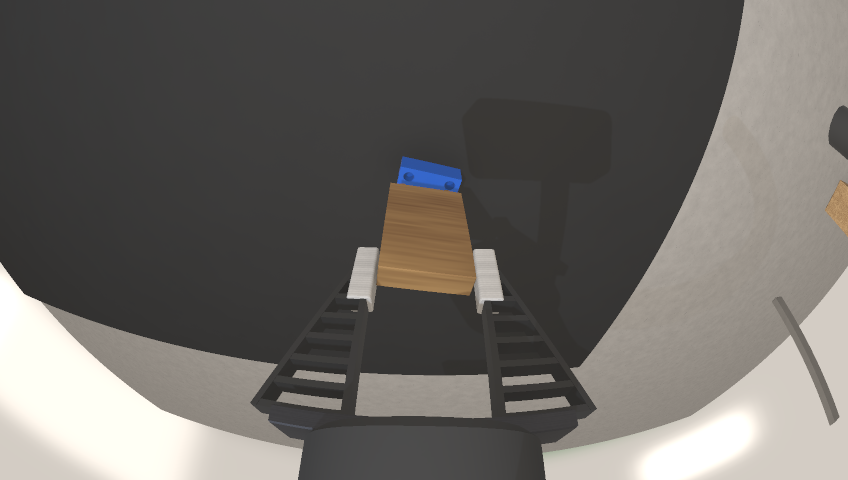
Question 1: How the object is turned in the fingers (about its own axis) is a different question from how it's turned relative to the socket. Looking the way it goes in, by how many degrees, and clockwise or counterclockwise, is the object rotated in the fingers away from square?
It's rotated 10° clockwise away from square.

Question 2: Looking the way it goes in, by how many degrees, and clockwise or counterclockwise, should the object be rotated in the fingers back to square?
It should be rotated 10° counterclockwise back to square.

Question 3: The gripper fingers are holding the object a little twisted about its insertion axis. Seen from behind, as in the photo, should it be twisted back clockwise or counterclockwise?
Counterclockwise

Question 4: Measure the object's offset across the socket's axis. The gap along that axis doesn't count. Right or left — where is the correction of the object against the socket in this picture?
Right

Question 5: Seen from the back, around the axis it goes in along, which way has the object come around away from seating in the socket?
Counterclockwise

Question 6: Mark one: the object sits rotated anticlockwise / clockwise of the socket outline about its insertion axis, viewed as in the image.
anticlockwise

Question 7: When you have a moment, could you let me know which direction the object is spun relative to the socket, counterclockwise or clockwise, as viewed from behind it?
Counterclockwise

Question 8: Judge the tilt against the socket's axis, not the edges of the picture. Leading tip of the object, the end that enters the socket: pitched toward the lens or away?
Away

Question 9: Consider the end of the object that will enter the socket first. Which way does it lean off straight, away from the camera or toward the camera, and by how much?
Away from the camera, 2°

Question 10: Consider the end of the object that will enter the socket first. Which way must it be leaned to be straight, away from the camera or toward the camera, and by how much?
Toward the camera, 2°
